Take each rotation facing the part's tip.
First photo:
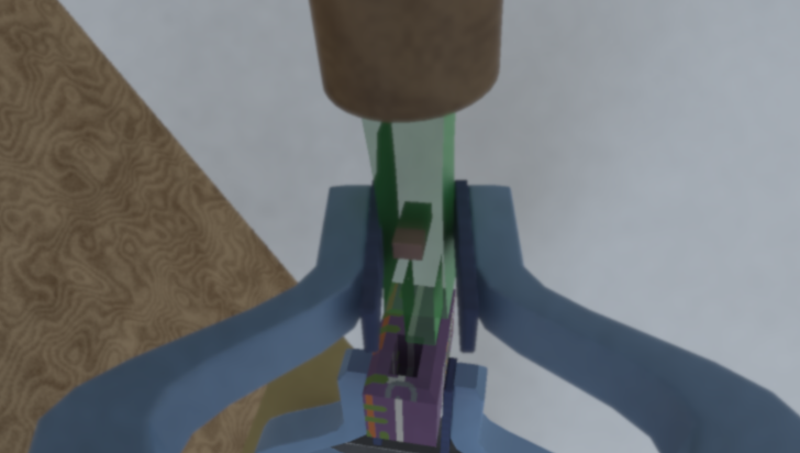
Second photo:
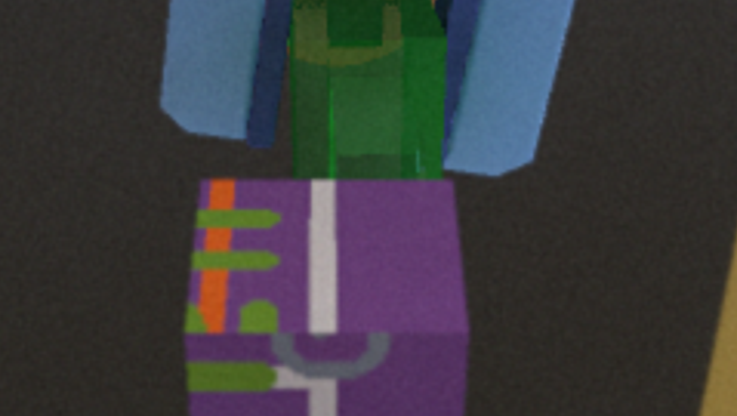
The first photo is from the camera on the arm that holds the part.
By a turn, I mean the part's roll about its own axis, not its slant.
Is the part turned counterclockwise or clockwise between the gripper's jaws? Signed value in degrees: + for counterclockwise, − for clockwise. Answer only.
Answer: +10
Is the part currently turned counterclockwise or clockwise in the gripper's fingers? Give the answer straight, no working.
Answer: Counterclockwise
